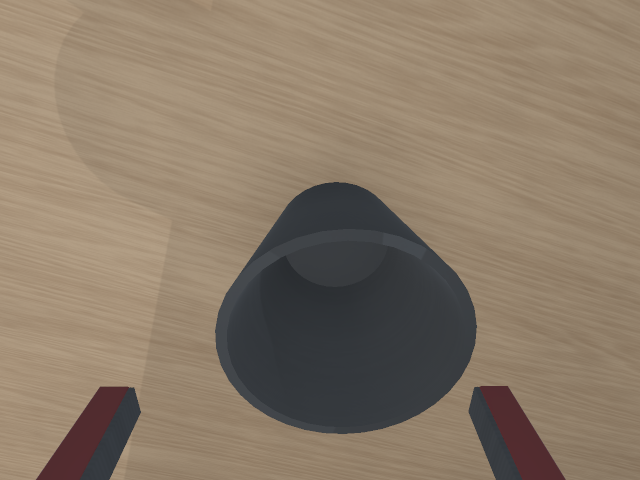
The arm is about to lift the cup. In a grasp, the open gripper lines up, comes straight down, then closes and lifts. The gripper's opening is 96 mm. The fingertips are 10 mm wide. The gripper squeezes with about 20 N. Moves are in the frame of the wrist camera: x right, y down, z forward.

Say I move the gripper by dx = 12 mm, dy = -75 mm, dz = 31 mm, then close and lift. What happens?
It slips out as the fingers close.

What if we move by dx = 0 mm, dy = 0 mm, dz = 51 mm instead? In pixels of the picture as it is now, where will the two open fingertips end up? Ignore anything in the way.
[194, 350] and [424, 350]

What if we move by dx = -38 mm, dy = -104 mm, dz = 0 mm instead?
[7, 38] and [341, 41]

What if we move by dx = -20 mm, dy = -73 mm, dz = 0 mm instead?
[67, 146] and [400, 147]

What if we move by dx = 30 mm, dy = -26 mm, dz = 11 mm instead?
[250, 301] and [553, 301]
